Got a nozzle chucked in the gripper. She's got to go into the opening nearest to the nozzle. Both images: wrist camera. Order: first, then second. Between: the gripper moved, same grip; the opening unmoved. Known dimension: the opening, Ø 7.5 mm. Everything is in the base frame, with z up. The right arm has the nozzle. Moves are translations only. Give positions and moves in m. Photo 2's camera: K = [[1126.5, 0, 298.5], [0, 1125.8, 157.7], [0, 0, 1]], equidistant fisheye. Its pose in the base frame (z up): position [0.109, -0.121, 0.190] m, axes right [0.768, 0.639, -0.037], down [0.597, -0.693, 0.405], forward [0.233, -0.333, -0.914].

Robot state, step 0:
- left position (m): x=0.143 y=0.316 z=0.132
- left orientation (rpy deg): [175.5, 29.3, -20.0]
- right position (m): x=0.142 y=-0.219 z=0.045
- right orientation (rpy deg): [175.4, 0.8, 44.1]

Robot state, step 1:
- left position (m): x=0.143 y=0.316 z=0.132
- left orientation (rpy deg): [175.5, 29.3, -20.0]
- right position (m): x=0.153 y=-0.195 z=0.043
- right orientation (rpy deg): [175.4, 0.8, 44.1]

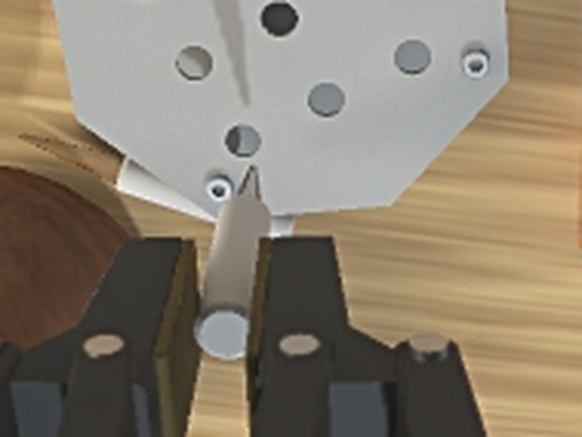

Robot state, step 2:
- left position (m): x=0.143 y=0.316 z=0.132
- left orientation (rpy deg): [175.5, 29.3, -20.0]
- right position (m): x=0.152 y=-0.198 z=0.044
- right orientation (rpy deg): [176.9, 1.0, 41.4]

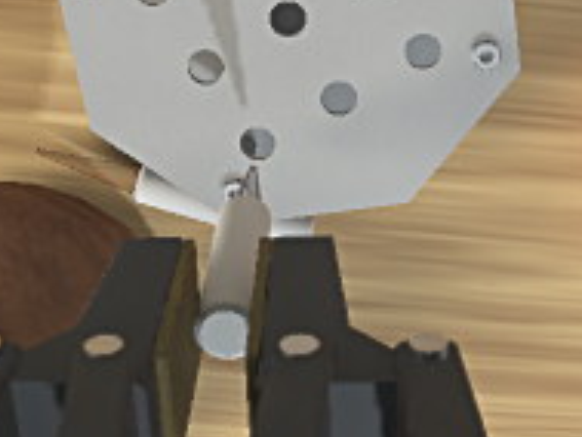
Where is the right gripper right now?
x=0.152 y=-0.198 z=0.044
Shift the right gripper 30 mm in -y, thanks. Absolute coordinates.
x=0.152 y=-0.228 z=0.044
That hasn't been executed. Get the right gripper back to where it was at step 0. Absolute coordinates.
x=0.142 y=-0.219 z=0.045
